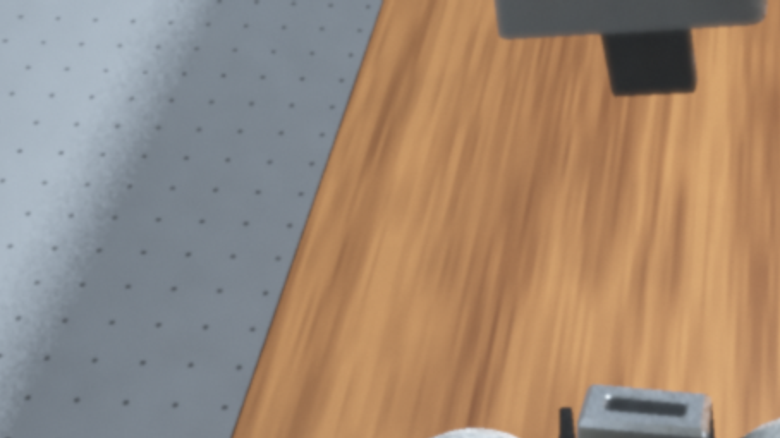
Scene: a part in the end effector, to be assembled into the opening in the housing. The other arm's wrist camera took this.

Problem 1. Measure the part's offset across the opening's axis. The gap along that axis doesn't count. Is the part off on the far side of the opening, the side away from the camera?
Yes
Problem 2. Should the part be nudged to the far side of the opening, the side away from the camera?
No
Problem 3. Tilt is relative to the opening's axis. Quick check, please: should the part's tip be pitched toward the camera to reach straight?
Yes
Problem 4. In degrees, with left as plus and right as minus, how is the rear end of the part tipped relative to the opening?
+9°
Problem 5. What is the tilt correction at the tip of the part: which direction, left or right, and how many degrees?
Left, 9°
